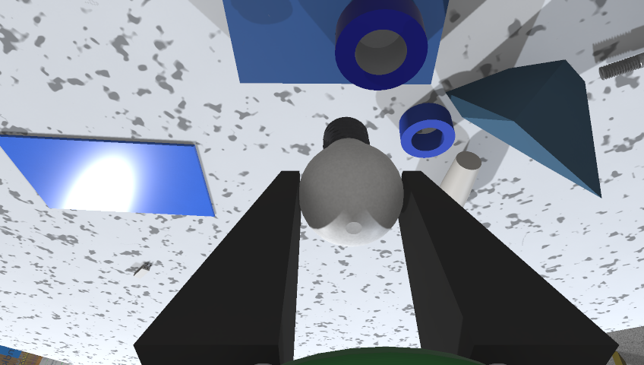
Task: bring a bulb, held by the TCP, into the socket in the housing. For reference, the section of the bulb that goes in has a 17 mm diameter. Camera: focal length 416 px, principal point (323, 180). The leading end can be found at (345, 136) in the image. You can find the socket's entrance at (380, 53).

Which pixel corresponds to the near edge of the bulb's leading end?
(343, 117)
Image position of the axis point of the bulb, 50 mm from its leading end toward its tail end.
(353, 223)
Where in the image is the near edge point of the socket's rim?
(381, 29)
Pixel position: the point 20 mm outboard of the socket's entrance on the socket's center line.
(384, 90)
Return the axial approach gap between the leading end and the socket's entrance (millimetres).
11.5 mm
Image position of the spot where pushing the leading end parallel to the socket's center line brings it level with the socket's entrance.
(345, 115)
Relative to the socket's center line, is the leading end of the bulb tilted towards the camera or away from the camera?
Away
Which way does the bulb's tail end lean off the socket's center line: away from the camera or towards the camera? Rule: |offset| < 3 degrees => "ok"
Towards
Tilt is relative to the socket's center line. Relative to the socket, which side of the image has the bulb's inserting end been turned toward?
Left
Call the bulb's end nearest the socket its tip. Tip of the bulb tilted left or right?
Left
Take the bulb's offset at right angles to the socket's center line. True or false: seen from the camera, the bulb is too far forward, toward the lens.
False
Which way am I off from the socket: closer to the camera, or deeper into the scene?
Deeper into the scene.
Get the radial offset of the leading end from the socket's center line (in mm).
30.1 mm
